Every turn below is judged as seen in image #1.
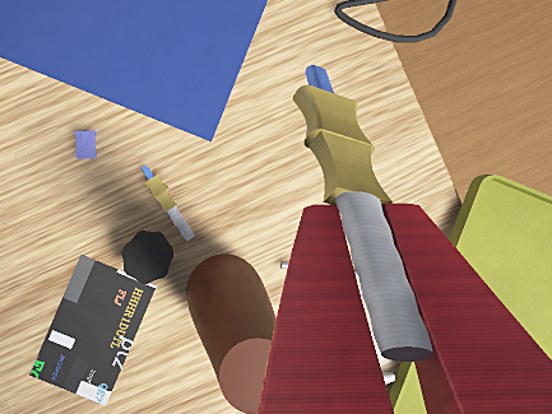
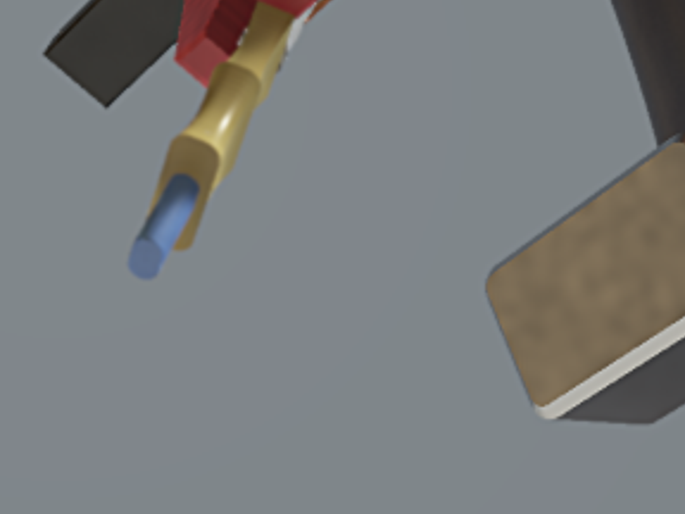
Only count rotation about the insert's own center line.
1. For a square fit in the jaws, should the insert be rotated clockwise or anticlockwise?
Anticlockwise
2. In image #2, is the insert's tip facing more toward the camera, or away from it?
Toward
